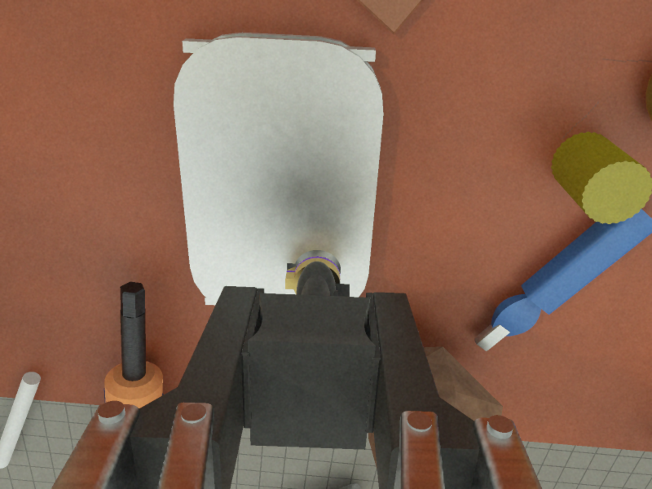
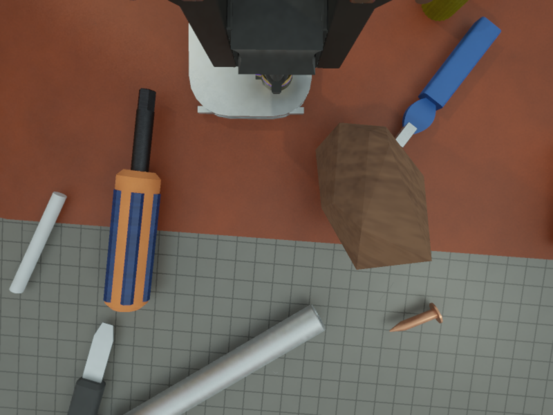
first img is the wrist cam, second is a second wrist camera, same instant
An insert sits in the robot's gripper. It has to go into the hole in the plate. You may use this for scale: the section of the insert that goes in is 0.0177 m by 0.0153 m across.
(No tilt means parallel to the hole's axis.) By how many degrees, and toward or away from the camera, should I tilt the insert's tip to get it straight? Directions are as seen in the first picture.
4 degrees, toward the camera.
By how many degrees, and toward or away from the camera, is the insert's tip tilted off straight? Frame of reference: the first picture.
4 degrees, away from the camera.
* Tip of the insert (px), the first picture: [317, 270]
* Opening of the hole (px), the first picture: [317, 270]
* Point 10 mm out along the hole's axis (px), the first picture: [316, 286]
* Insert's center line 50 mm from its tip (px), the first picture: [311, 364]
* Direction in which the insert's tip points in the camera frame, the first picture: [0.01, -0.44, 0.90]
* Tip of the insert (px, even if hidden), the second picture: [276, 74]
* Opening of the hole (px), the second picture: [276, 74]
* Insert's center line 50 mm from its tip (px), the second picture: [277, 20]
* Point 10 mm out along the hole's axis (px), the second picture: [276, 68]
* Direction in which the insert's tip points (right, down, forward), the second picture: [0.00, -0.01, 1.00]
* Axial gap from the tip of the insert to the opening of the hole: 0.5 mm
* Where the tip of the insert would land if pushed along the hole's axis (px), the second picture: [276, 74]
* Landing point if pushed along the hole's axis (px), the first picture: [317, 270]
